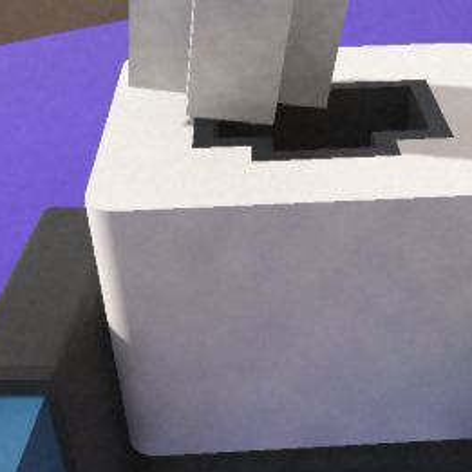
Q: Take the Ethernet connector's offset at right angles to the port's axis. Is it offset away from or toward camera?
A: Away
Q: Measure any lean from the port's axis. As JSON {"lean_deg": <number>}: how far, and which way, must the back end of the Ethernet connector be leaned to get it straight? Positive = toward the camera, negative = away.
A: {"lean_deg": -14.1}
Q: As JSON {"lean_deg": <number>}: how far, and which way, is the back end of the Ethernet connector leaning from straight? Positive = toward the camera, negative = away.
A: {"lean_deg": 14.1}
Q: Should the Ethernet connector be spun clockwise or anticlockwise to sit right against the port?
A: clockwise
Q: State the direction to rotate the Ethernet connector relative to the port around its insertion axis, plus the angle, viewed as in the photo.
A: clockwise, 1.7°
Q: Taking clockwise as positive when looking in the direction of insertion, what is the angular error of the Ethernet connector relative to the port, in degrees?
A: -1.7°
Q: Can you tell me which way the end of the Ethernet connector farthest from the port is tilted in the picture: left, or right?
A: Right
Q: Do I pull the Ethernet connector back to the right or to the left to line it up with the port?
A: right
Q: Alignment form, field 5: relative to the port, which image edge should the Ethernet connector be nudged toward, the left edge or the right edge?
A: Right edge
